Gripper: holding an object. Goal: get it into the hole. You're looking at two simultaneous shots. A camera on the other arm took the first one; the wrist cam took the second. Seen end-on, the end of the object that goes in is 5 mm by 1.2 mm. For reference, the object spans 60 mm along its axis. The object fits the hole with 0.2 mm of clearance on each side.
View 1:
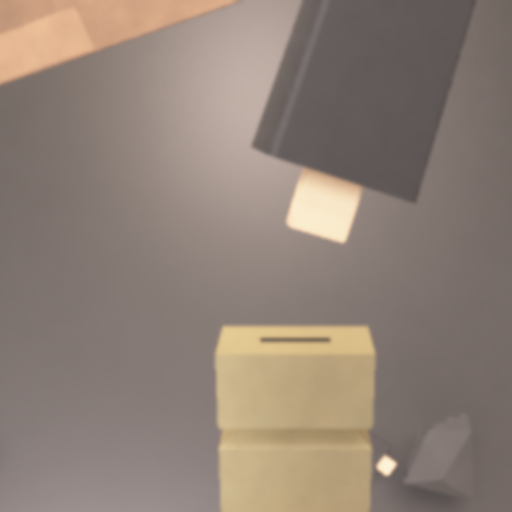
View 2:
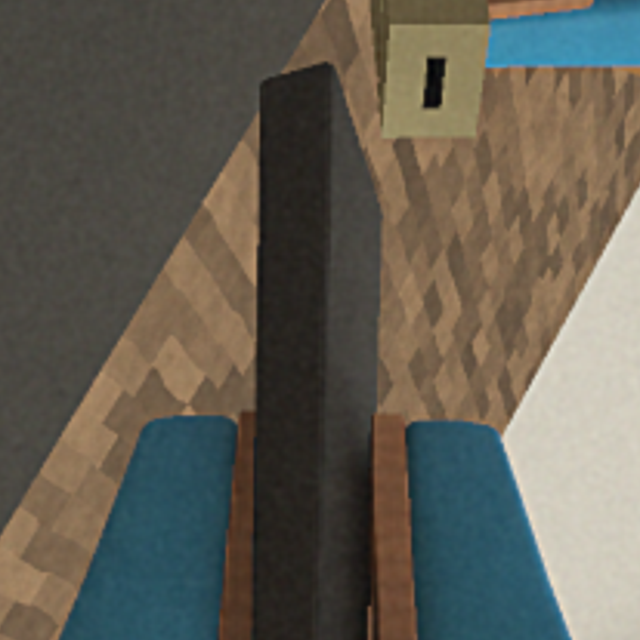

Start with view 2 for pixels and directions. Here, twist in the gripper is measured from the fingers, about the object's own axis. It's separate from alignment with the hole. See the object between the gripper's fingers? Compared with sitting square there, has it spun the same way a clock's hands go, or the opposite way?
It has spun the opposite way to a clock's hands, by 18°.
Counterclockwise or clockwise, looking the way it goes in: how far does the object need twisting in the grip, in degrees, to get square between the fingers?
clockwise, 18 degrees
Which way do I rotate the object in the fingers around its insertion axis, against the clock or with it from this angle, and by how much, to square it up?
With the clock, 18°
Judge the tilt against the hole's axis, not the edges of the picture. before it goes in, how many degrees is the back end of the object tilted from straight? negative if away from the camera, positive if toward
+18°
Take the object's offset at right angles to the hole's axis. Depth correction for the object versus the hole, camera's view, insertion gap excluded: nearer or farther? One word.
farther
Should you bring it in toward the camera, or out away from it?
Out away from it
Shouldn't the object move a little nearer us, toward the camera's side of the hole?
No
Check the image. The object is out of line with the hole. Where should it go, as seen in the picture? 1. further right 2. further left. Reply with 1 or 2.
1
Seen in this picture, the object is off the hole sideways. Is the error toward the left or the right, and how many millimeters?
Toward the left, 8.8 mm
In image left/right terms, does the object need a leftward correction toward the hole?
No
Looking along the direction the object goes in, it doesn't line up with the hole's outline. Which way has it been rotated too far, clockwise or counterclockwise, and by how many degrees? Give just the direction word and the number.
counterclockwise 18
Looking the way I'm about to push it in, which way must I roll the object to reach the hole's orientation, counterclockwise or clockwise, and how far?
Clockwise, 18°.
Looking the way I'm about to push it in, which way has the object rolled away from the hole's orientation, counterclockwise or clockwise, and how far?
Counterclockwise, 18°.
